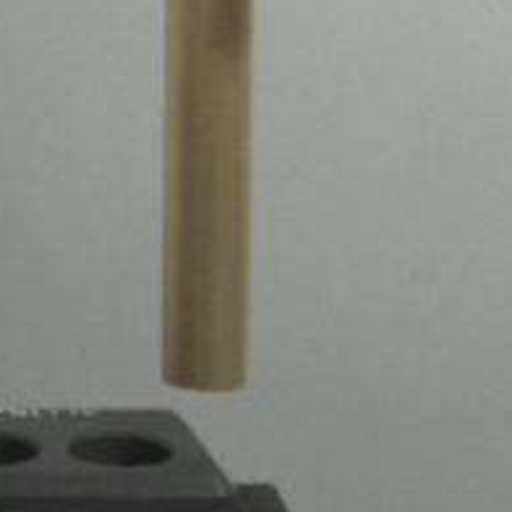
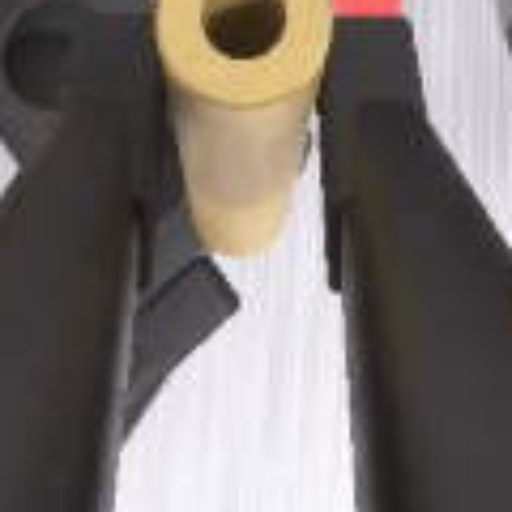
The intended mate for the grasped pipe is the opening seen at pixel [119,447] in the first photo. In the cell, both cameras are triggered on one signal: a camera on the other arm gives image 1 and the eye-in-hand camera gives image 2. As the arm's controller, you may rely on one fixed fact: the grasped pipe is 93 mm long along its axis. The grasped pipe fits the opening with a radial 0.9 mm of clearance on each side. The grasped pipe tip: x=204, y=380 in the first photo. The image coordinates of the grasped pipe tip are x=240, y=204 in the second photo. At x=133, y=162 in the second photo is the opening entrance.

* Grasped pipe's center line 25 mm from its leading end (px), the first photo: x=206, y=198
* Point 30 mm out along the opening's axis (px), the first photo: x=120, y=217
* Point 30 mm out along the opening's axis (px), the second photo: x=117, y=118
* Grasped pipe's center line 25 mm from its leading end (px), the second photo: x=241, y=172
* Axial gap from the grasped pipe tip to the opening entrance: 7 mm
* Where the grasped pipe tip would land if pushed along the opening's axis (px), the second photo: x=240, y=211
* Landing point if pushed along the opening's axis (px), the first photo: x=204, y=431

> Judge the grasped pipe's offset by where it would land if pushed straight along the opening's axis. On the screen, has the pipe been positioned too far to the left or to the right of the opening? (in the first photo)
It has been positioned too far to the right.

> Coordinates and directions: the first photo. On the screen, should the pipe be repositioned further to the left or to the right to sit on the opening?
It should be repositioned further to the left.

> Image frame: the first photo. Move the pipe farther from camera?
No

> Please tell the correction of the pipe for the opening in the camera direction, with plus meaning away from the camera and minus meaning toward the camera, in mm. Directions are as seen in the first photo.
-9 mm

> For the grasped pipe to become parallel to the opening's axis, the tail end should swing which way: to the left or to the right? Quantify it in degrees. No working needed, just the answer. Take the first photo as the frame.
0°

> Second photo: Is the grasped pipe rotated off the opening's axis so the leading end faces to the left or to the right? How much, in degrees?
0°

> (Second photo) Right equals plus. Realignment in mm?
-13 mm

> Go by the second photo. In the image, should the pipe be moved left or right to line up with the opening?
Left
